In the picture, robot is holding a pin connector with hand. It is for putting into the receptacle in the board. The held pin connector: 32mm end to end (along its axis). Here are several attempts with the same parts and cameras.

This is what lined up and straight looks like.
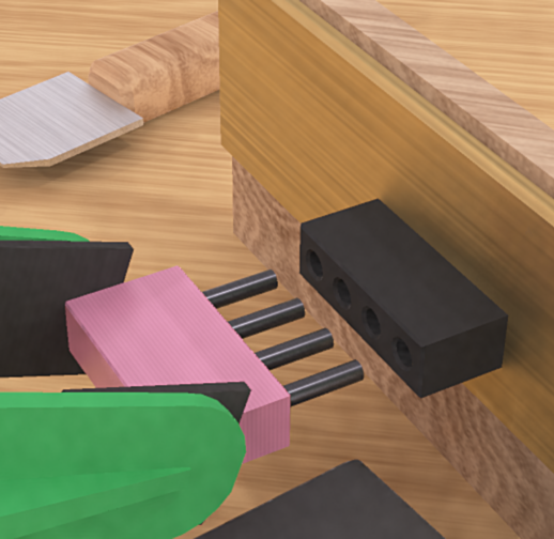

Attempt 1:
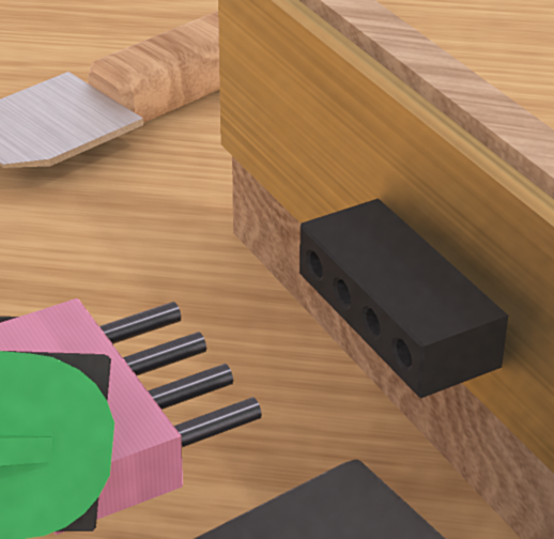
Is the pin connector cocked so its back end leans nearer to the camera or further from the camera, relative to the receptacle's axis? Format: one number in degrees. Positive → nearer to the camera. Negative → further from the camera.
0
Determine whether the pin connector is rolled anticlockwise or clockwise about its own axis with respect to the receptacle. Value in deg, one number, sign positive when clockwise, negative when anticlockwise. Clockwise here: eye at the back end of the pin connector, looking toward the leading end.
0
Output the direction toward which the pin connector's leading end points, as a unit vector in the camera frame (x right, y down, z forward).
[0.89, -0.29, 0.36]

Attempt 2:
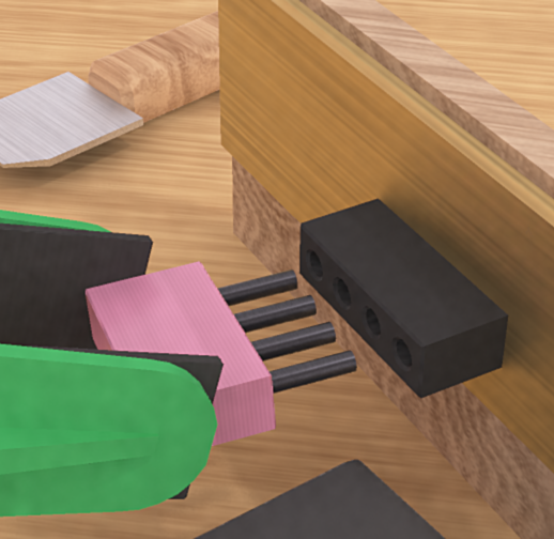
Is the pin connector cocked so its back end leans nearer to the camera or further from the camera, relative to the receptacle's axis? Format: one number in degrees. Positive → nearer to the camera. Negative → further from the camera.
-9
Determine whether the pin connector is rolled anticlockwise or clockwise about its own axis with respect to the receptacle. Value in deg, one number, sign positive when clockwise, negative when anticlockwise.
-7
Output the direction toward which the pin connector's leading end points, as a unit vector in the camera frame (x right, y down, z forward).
[0.95, -0.24, 0.20]

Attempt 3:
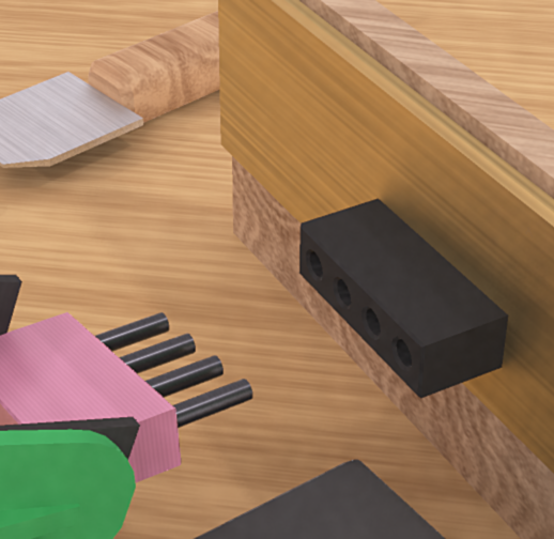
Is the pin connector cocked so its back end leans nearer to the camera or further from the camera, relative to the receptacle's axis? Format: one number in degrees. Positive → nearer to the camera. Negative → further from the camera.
3
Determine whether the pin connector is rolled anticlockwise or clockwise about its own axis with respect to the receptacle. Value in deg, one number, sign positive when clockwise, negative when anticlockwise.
-10
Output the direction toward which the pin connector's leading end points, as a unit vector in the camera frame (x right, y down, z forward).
[0.86, -0.29, 0.41]
